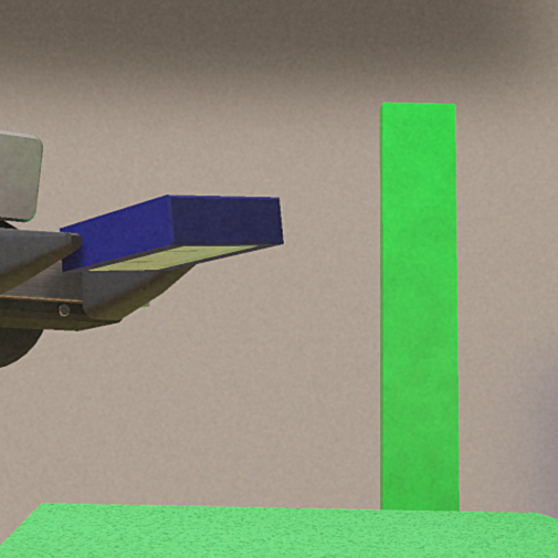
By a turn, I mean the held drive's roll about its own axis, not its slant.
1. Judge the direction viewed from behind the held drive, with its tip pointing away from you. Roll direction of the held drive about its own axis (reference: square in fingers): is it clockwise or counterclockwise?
Clockwise
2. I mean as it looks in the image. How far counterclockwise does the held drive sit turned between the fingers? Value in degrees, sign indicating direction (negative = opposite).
+5
